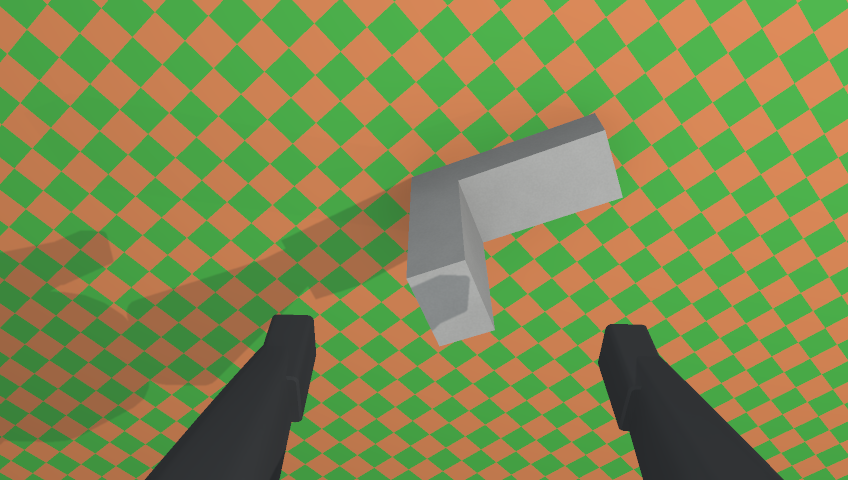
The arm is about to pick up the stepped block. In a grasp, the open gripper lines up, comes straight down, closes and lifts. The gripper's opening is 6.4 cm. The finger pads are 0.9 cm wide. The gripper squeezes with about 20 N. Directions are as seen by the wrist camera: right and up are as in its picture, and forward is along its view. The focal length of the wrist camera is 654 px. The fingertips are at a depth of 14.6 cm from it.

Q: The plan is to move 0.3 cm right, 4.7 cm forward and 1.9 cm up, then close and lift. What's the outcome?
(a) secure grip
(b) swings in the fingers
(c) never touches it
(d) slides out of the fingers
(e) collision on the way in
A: d

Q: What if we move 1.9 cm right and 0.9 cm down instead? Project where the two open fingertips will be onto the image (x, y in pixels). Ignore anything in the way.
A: (400, 374) and (686, 382)

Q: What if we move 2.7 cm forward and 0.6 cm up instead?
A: (332, 299) and (573, 306)

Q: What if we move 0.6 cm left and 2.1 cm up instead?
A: (289, 244) and (575, 252)

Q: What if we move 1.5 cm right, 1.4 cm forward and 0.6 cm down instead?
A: (385, 352) and (645, 359)

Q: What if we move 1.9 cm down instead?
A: (315, 422) and (601, 430)

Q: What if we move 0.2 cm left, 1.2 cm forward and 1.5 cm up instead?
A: (315, 265) and (579, 273)

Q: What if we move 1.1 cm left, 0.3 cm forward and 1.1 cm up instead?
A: (269, 283) and (549, 291)
